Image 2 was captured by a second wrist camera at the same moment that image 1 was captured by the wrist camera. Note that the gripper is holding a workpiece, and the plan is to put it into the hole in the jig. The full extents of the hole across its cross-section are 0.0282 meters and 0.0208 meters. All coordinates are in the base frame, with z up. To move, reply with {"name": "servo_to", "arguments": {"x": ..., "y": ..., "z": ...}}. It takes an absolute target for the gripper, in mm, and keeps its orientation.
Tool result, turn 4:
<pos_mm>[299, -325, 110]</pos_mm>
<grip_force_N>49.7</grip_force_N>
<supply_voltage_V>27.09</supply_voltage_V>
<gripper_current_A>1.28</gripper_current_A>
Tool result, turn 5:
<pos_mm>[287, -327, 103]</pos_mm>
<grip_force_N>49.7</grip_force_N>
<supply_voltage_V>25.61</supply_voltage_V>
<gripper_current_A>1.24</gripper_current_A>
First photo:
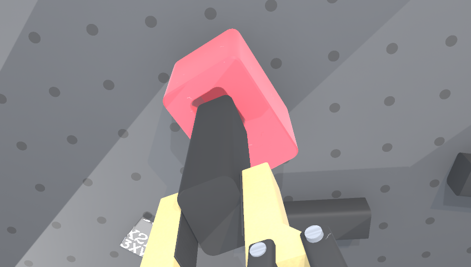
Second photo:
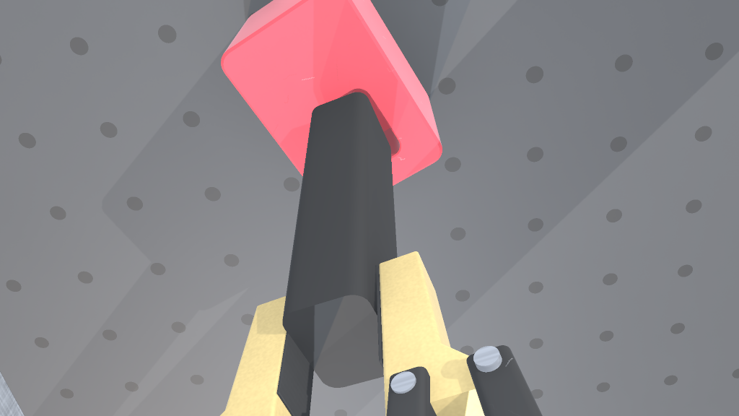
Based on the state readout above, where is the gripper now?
[287, -327, 103]
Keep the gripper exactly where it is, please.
{"name": "servo_to", "arguments": {"x": 287, "y": -327, "z": 103}}
